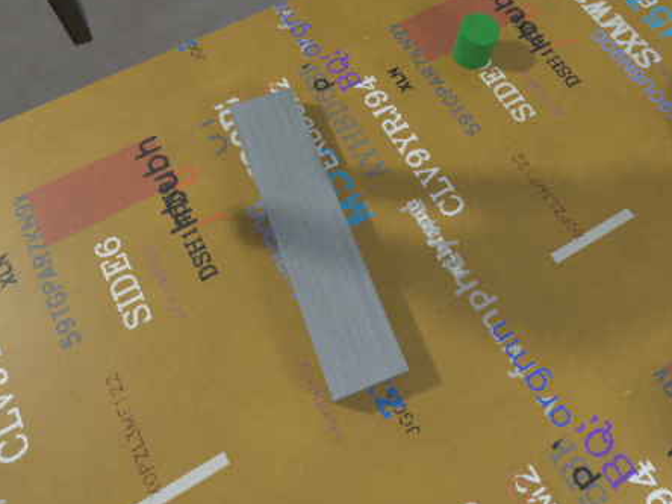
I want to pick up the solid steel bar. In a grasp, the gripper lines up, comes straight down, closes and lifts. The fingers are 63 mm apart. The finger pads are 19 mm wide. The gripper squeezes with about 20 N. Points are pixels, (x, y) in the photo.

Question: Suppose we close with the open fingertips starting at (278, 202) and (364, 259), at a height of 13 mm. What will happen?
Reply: A finger hits the solid steel bar on the way in.
